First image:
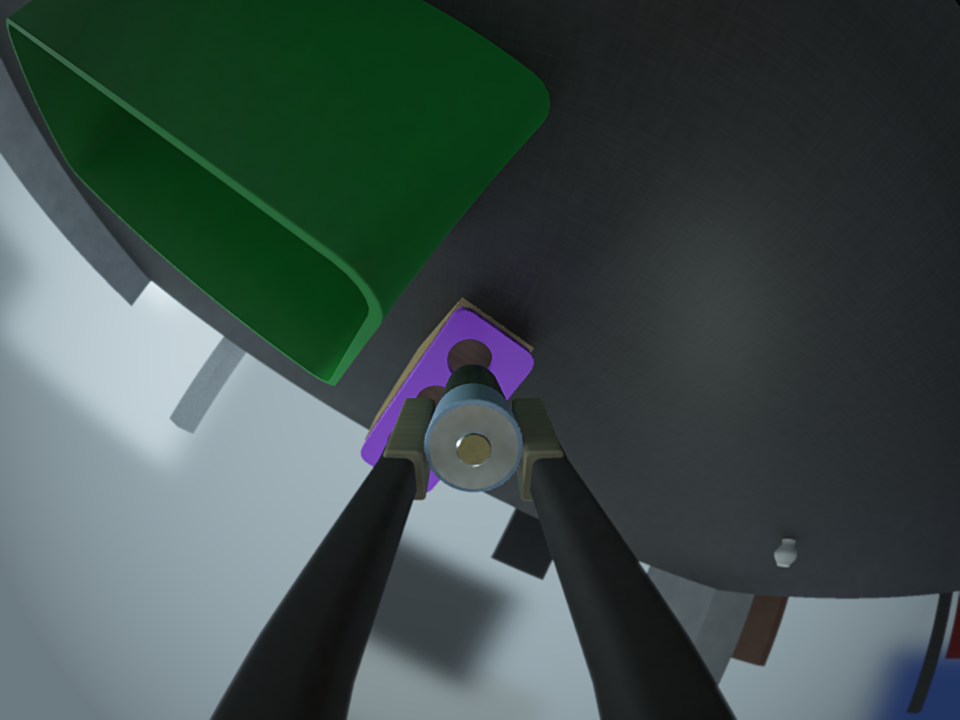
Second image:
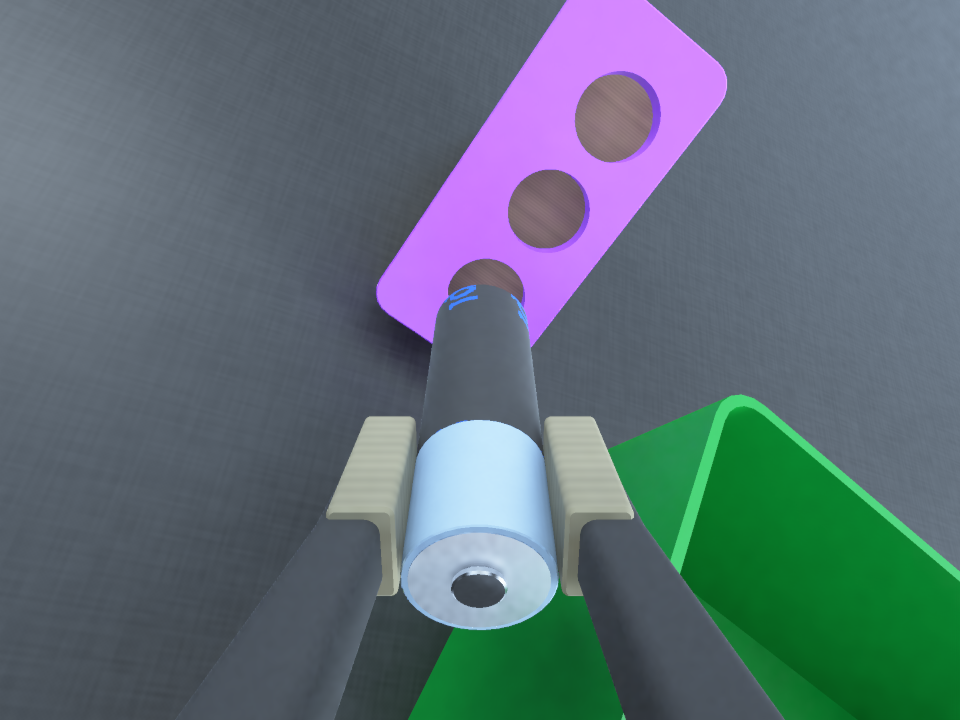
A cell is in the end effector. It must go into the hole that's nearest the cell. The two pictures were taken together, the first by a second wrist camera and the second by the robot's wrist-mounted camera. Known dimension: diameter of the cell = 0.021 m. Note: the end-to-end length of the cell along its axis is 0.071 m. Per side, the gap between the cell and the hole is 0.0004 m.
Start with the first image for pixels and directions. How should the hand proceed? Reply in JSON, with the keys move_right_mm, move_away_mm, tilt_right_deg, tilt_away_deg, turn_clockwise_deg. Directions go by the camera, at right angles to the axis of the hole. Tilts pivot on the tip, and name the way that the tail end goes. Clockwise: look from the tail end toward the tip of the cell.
{"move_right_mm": -1.3, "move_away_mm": -1.2, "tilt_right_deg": 0, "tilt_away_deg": 13, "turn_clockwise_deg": 0}
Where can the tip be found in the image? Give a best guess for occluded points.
(472, 390)
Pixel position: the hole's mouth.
(469, 361)
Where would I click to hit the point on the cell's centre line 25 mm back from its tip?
(472, 404)
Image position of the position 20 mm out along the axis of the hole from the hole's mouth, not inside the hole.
(469, 376)
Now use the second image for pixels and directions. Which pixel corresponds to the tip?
(481, 325)
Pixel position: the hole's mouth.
(485, 297)
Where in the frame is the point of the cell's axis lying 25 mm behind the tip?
(480, 388)
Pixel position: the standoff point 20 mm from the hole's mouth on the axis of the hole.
(486, 316)
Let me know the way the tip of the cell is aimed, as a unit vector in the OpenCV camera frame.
[0.01, -0.53, 0.85]
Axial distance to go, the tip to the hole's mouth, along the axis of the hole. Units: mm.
32.8 mm
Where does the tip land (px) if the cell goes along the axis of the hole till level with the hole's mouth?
(481, 293)
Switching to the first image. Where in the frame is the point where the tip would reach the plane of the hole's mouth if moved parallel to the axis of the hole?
(472, 363)
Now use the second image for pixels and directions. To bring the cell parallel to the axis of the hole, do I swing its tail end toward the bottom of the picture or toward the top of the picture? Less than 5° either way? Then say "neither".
Up
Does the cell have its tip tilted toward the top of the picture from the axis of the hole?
Yes
